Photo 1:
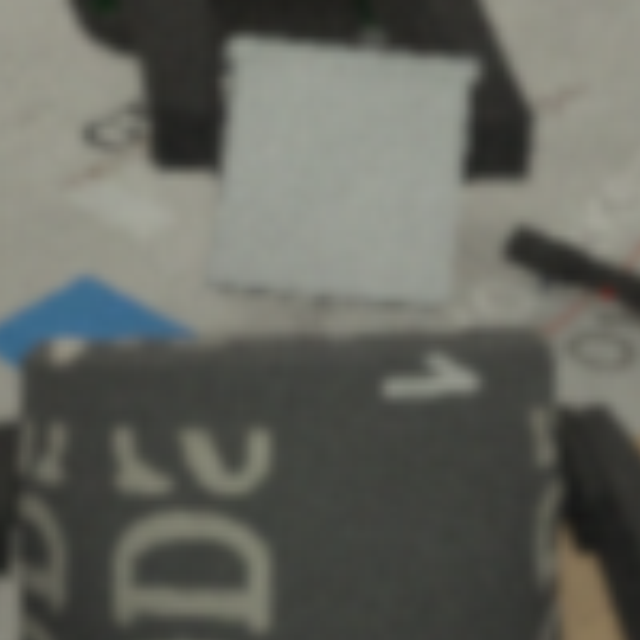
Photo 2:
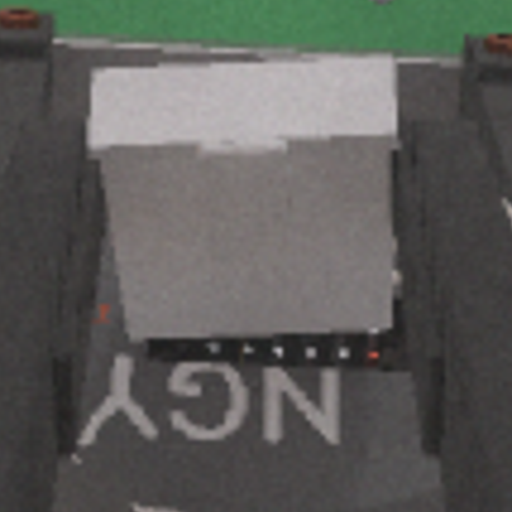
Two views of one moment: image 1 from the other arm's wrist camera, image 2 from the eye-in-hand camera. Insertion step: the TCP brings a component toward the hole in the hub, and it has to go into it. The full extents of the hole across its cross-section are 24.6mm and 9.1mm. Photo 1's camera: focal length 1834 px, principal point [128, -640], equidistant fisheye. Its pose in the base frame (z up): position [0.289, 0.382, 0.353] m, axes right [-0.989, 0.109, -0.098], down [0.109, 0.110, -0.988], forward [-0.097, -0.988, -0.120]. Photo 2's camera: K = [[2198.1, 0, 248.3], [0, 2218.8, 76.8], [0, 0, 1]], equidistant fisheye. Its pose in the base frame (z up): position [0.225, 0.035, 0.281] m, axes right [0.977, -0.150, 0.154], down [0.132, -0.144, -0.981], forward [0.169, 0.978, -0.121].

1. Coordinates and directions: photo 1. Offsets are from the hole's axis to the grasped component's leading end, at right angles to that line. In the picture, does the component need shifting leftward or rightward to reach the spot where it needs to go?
It needs shifting leftward.
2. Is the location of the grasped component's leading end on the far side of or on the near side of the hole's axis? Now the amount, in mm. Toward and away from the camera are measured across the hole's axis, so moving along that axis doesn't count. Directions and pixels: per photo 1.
Far side, 0.2 mm
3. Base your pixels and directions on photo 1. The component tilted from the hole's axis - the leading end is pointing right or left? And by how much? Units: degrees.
Left, 8 deg
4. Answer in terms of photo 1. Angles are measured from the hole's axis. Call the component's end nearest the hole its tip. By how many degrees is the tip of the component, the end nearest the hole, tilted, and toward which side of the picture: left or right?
8° to the left
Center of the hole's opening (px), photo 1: [304, 336]
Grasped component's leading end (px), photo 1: [324, 299]
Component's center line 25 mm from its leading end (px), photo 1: [349, 66]
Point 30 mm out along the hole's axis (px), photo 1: [298, 54]
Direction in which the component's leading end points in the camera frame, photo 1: [-0.13, 0.85, -0.50]
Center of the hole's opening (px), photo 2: [280, 328]
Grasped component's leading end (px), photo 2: [260, 300]
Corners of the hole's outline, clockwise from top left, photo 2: [149, 284], [408, 296], [413, 371], [146, 360]
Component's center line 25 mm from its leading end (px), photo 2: [243, 108]
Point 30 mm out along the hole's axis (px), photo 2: [309, 97]
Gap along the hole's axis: 3.9 mm
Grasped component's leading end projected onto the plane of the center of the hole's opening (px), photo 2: [257, 327]
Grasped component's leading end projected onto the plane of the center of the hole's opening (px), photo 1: [324, 336]
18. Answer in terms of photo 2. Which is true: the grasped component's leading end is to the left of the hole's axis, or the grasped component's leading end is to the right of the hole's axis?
Left
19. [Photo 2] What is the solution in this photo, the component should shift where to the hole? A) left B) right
B
